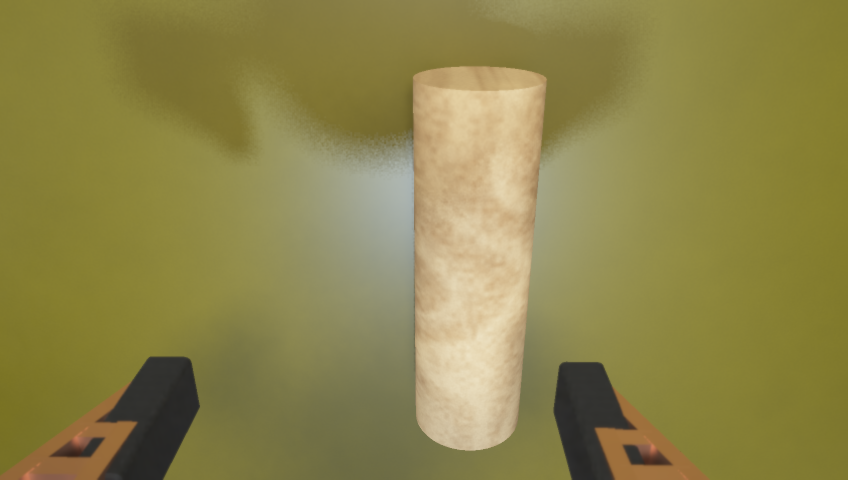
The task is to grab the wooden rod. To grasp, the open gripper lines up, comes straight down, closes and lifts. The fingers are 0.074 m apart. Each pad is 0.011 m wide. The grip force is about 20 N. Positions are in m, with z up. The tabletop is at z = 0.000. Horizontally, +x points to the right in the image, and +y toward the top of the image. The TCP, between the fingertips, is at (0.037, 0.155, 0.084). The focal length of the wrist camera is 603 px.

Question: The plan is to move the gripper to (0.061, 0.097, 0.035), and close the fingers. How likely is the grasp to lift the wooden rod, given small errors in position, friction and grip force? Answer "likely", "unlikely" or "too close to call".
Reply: unlikely

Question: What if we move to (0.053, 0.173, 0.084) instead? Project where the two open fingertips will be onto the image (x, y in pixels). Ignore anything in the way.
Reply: (266, 309) and (649, 314)

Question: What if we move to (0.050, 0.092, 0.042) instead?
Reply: (319, 458) and (555, 461)
